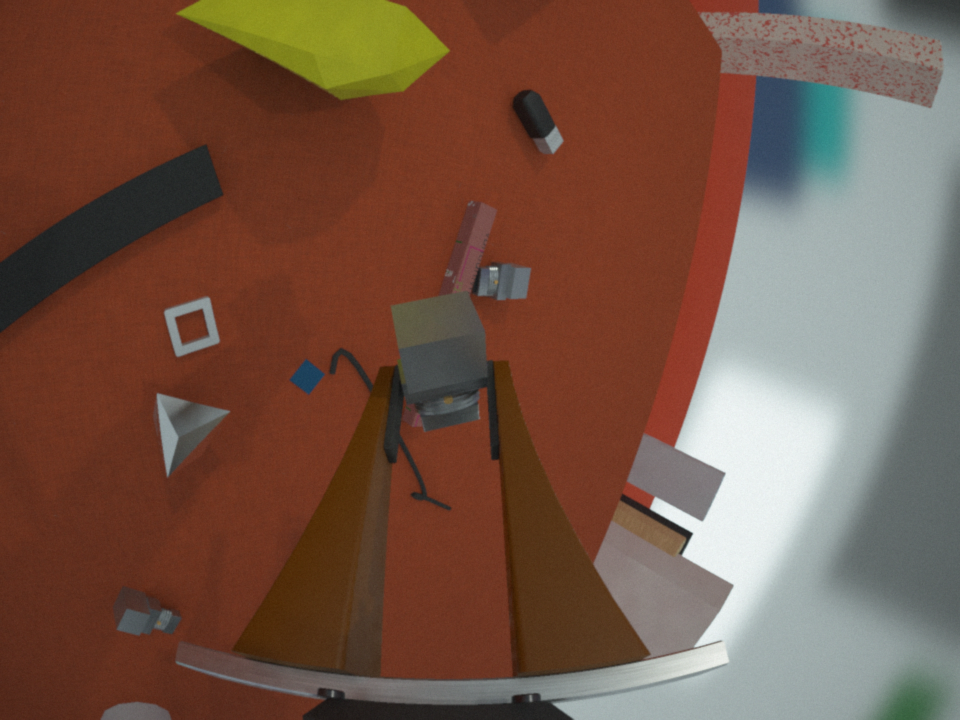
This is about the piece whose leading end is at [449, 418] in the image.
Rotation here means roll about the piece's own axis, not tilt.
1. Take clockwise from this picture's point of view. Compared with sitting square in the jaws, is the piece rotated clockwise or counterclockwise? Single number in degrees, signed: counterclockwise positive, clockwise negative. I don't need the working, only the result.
13.2
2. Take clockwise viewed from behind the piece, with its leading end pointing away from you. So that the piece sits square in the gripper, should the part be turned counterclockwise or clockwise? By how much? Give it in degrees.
Clockwise, 13.2 degrees
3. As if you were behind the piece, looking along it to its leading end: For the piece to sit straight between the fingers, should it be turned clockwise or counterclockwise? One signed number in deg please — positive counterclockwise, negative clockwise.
-13.2
